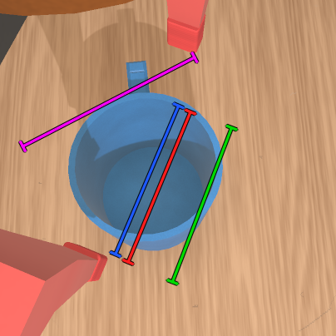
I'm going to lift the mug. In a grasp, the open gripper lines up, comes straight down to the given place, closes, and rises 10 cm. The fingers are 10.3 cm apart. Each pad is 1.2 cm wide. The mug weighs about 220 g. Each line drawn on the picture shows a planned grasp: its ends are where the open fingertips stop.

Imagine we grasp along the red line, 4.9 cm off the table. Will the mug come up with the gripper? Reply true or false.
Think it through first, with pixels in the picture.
Open fingertips: [128, 262] and [190, 111]
Way in: clear.
The fingers overlap it by 4.0 cm from their tips.
Width at the pads: 7.9 cm
Once gripped, the pads press on it head-on.
Weight: about 220 g
Center of mass: [149, 175], 1.2 cm horizontally from the middle of where it's gripped
The pads can hold that.
Answer: true
